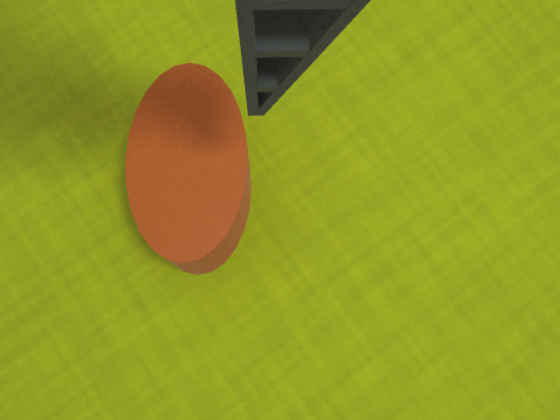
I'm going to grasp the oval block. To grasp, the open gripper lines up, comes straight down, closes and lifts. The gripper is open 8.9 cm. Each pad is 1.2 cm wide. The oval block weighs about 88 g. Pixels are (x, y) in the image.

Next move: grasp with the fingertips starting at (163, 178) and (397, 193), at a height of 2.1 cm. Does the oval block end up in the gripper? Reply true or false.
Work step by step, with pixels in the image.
Way in: a finger hits the oval block at (142, 146).
Answer: false
